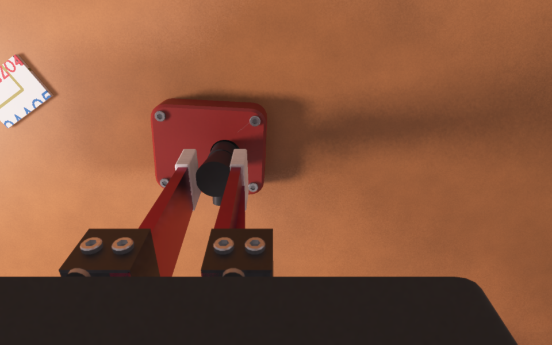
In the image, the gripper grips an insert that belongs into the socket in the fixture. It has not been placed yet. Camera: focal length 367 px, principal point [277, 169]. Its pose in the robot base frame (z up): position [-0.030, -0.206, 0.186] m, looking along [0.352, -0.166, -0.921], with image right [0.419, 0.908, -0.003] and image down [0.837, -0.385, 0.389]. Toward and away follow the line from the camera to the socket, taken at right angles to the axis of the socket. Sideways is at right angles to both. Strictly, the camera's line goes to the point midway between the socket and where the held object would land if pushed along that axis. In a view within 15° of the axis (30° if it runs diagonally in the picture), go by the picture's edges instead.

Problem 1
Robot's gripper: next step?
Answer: It's lined up and straight, so slide it straight in.
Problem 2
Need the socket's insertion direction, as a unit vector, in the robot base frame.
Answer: [0.00, 0.00, -1.00]
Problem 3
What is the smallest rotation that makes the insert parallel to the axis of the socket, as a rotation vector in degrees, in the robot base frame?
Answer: [0, 0, 0]
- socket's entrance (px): [225, 154]
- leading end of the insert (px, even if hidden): [225, 154]
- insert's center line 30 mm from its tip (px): [215, 178]
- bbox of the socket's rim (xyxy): [210, 139, 241, 168]
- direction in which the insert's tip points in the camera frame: [0.01, -0.39, 0.92]
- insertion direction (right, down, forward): [0.00, -0.39, 0.92]
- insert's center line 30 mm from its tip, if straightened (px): [215, 178]
